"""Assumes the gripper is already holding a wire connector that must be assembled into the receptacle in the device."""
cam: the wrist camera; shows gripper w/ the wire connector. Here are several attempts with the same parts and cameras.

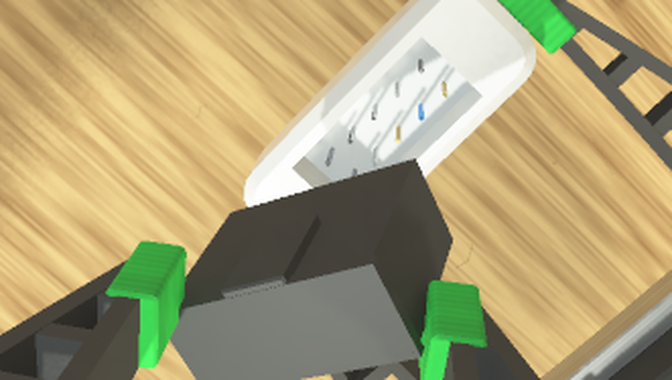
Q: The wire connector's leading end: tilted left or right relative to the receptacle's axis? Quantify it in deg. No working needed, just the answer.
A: right, 10°
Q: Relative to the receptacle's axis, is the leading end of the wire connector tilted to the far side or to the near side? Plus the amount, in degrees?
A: near side, 13°
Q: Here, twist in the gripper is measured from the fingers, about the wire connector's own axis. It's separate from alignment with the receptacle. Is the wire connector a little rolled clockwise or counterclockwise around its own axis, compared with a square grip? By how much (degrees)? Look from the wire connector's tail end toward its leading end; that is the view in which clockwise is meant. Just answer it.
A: counterclockwise, 32°
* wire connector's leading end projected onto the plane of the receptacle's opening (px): (349, 173)

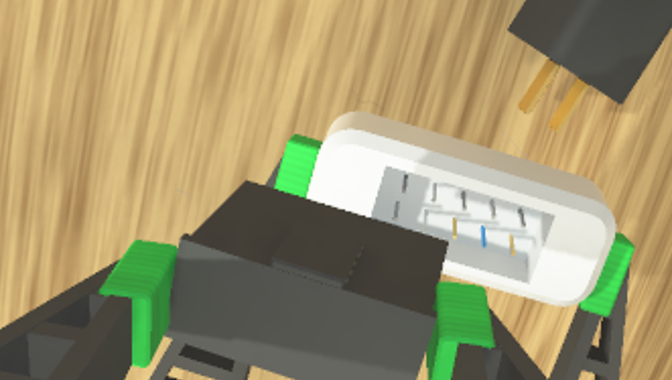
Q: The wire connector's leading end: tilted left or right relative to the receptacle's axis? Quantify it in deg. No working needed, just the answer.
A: right, 5°
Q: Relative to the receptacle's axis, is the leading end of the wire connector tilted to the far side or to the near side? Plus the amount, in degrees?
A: far side, 1°
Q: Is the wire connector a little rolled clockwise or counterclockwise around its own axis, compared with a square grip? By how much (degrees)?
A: clockwise, 7°
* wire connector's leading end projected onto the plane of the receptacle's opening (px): (353, 188)

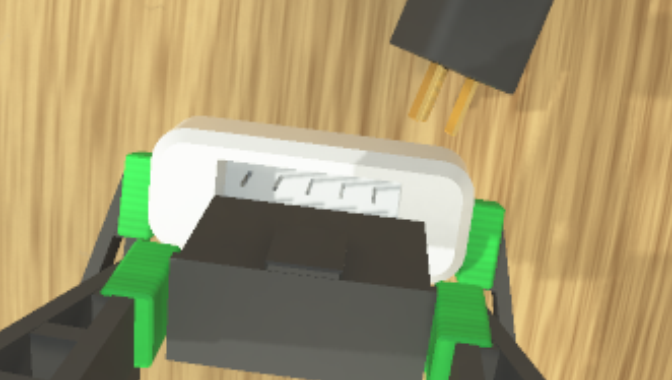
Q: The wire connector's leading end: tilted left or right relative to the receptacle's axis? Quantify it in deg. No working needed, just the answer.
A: left, 1°
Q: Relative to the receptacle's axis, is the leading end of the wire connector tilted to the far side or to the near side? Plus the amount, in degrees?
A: near side, 3°
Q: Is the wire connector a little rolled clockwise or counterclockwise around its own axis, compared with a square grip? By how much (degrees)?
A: 0°
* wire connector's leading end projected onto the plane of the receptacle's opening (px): (324, 215)

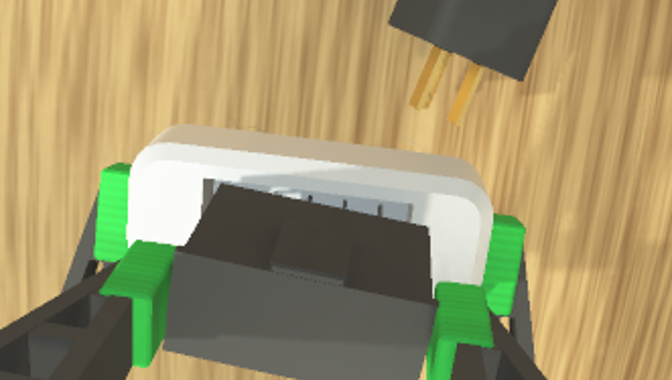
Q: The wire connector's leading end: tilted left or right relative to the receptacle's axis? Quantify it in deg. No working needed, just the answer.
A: right, 1°
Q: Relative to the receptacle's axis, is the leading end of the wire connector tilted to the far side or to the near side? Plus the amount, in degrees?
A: near side, 3°
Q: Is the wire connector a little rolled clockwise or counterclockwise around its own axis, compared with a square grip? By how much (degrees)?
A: clockwise, 5°
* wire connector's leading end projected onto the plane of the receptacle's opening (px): (317, 240)

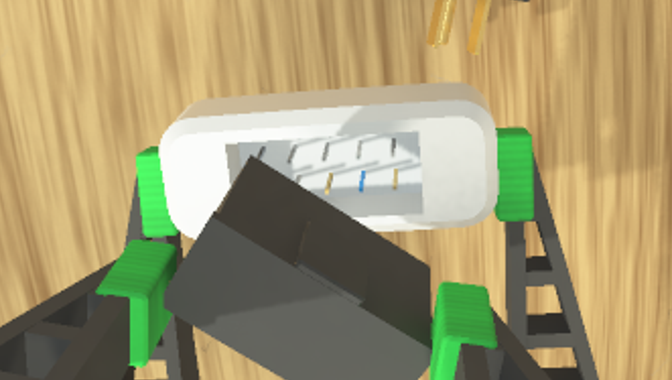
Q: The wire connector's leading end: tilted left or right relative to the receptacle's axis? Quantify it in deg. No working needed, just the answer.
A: 0°
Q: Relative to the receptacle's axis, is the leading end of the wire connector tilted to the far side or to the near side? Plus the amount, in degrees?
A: 0°
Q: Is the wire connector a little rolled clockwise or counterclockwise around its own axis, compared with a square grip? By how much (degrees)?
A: clockwise, 26°
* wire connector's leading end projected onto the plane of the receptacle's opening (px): (326, 206)

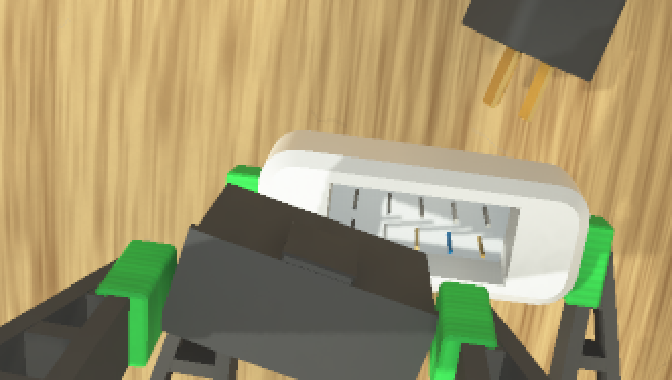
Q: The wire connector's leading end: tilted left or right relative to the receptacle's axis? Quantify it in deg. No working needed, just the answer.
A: left, 1°
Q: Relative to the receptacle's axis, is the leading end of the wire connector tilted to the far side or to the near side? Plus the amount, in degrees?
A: far side, 5°
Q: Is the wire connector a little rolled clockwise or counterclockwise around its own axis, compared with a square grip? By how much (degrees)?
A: clockwise, 13°
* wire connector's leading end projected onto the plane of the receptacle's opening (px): (322, 220)
